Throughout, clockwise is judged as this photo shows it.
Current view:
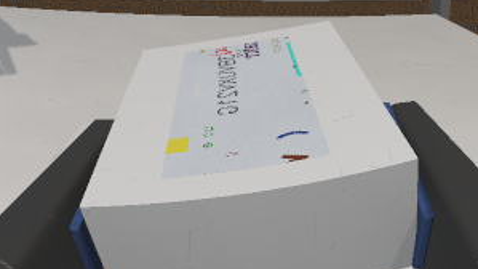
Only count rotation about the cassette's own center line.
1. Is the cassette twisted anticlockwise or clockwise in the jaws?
anticlockwise

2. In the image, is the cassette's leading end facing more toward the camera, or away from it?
away
